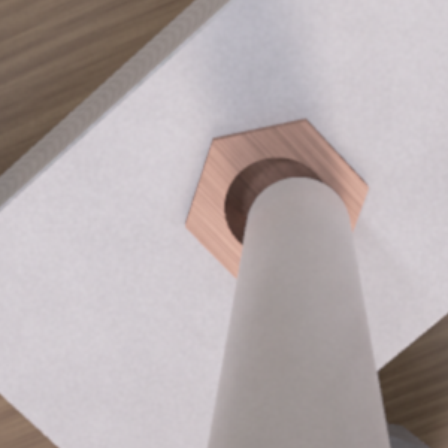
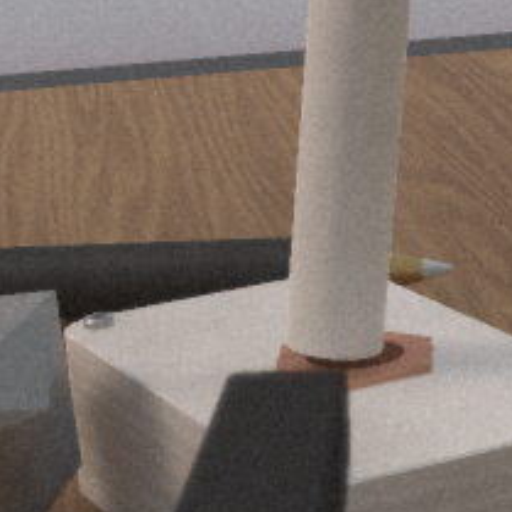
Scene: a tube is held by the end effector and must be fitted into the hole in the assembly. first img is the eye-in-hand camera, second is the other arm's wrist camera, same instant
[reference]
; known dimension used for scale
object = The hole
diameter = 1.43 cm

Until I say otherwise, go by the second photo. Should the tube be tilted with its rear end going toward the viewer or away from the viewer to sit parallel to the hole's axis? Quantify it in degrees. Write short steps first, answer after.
If it were straight, the tube would be seen about 73° from end-on
It's seen about 74° from end-on
Its rear end leans 74 - 73 = 1° away from the viewer, so its tip points toward the viewer
So: toward, 1°
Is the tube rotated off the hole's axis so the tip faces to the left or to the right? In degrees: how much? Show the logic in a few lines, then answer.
Tip at (333, 345)
30 mm back along its center line: (349, 140)
If it were straight, that would be at (320, 141)
The difference has a component of 29.1 px to the right
At about 7.15 px/mm, that's 29.1 / 7.15 = 4.1 mm
Its rear end leans asin(4.1 / 30) = 8° that way, so its tip points to the left
So: left, 8°
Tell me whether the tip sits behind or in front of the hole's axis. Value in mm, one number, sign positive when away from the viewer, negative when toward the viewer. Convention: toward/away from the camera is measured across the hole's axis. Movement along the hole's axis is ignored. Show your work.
The second photo: tip at (333, 345), hole at (355, 353)
The first photo: tip at (298, 228), hole at (276, 207)
Let g be the gap along the axis, d the offset away from the second photo's camera, and s the offset to the right in the second photo
s ≈ -3.0 mm
In the second photo it looks 1.4 mm out along the axis: 0.95 g + 0.3 d = 1.4
In the first photo it looks 2.6 mm across the axis (right is positive): -0.98 d - 0.17 s = 2.6
Solving: g = 2.1 mm, d = -2.1 mm
So: -2.1
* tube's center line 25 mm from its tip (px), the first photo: (298, 276)
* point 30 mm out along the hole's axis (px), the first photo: (286, 294)
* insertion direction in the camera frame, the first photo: [-0.05, -0.29, 0.96]
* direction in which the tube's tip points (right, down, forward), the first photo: [0.00, -0.16, 0.99]
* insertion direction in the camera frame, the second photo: [0.06, 0.97, 0.23]
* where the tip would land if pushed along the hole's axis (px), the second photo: (334, 359)
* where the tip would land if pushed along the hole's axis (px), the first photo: (297, 223)
